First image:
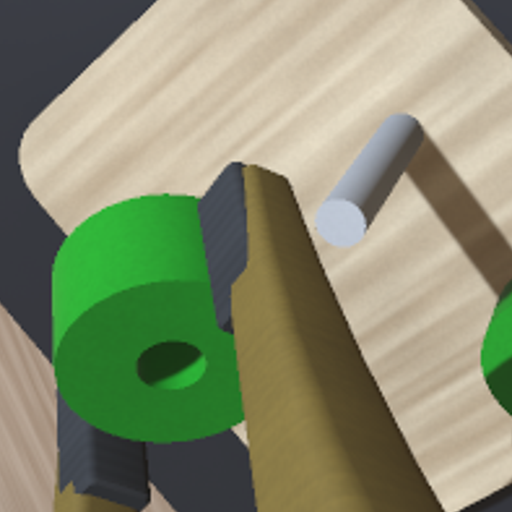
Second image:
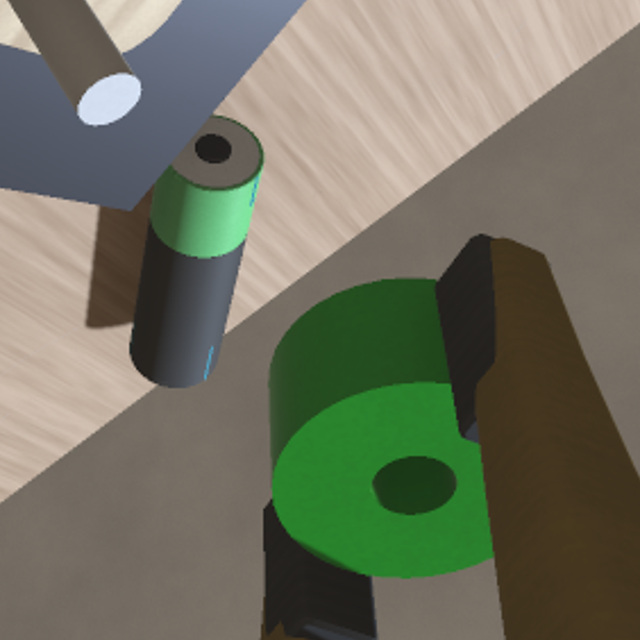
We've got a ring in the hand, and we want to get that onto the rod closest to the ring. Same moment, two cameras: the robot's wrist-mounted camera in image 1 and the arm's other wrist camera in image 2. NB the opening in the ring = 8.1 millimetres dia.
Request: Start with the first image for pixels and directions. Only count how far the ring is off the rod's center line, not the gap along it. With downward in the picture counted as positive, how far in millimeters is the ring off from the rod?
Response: -7.3 mm

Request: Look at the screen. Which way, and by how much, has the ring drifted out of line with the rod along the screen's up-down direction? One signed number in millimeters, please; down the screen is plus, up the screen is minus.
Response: -7.3 mm

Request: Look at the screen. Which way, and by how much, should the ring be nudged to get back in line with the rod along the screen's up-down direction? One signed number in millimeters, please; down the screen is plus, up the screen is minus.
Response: +7.3 mm

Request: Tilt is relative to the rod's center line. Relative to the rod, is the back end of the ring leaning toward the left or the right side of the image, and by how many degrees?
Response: Toward the right side, 27 degrees

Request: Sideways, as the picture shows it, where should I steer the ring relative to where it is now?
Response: Further right

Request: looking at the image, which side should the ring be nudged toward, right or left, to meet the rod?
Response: right

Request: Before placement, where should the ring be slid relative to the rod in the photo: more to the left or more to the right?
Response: It should be slid more to the right.

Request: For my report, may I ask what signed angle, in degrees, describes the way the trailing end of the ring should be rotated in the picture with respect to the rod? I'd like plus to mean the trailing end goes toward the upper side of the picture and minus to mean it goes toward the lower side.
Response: +17°

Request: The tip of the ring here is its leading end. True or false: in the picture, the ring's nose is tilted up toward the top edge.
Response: True

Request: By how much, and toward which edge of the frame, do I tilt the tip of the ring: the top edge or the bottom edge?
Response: 17° toward the bottom edge
